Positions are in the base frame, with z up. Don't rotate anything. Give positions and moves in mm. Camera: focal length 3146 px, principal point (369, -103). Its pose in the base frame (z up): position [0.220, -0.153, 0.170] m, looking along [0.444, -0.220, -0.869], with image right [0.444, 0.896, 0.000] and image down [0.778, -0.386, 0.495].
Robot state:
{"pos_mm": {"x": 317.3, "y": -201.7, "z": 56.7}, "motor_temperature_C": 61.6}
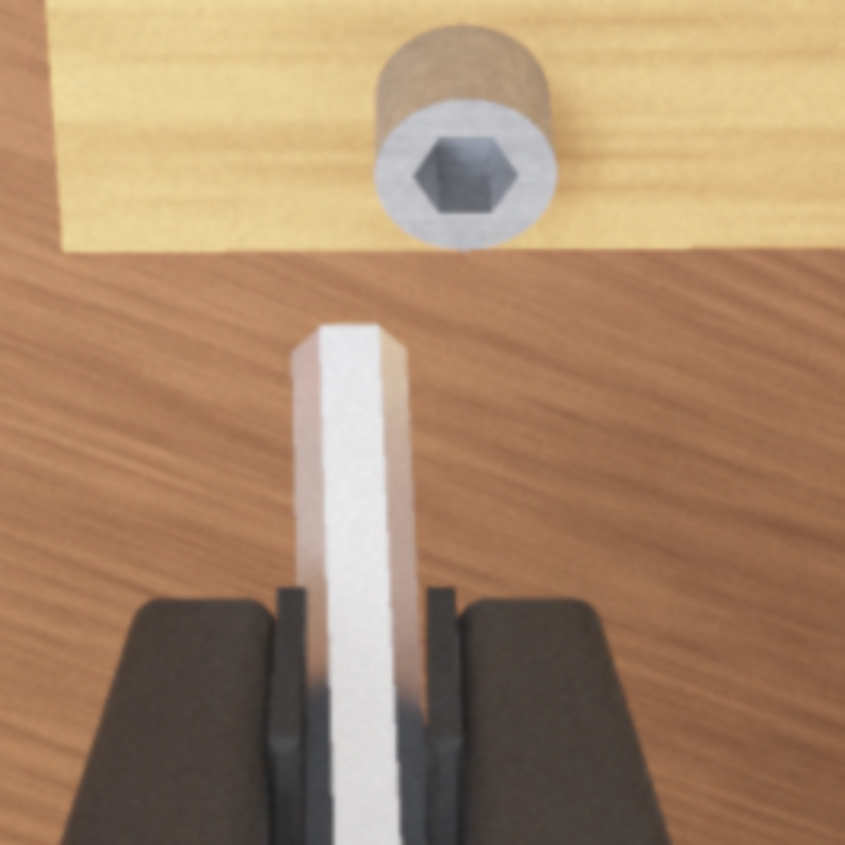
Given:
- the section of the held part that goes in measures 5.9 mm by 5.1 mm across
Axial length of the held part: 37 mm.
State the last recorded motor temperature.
61.6 C

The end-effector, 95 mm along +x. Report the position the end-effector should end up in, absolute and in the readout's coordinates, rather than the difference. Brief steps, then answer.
Now at {"x": 317.3, "y": -201.7, "z": 56.7}
Move by {"x": 95.0, "y": 0.0, "z": 0.0}
x: 317.3 + 95.0 = 412.3
y: -201.7 + 0.0 = -201.7
z: 56.7 + 0.0 = 56.7
So: {"x": 412.3, "y": -201.7, "z": 56.7}

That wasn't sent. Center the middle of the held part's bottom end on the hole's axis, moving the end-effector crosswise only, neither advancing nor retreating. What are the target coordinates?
{"x": 322.9, "y": -197.1, "z": 56.7}
